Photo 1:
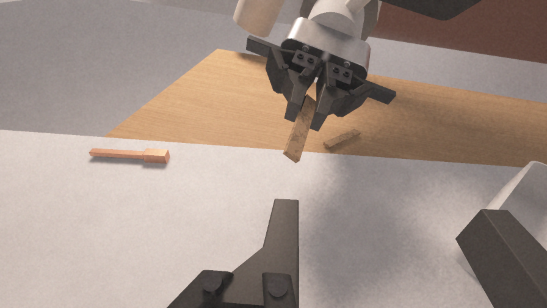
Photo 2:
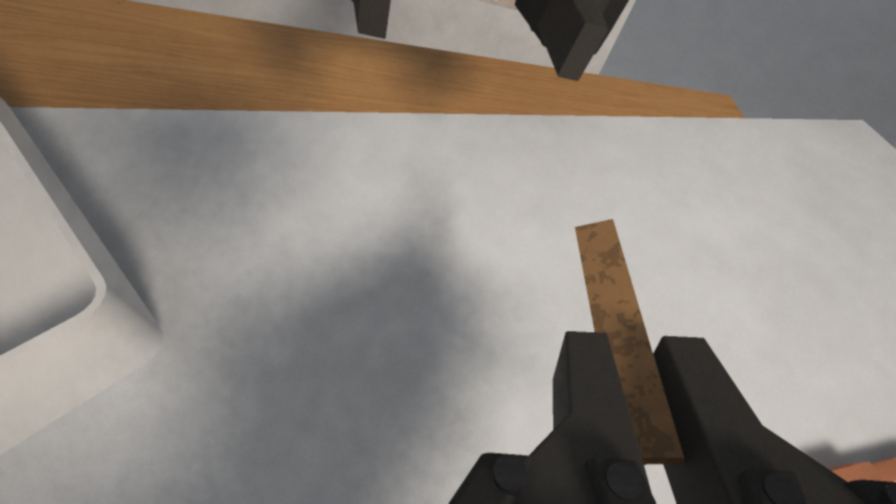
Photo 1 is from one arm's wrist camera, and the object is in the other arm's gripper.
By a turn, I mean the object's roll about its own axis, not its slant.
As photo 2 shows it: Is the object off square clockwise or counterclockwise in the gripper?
Counterclockwise

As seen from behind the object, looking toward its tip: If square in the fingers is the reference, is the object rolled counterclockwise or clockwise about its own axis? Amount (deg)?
21° counterclockwise

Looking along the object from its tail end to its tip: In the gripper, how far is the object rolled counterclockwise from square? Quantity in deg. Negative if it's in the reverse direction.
21

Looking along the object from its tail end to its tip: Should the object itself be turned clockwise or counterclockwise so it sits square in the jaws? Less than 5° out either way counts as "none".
Clockwise
